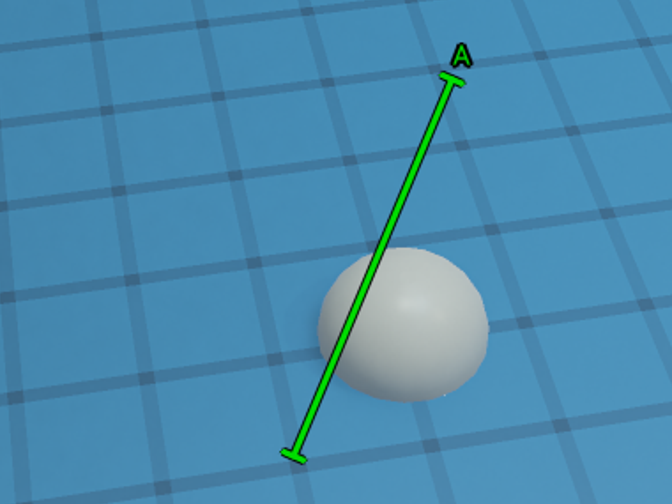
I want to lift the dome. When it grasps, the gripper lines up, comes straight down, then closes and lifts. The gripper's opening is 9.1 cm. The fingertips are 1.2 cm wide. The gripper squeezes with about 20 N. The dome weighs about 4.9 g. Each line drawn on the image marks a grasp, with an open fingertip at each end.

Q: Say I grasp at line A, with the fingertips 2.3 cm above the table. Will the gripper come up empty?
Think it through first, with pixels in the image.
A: Open fingertips: [293, 456] and [452, 79]
Way in: clear.
Between the pads: nothing. They close 0.7 cm short of it.
Answer: Yes
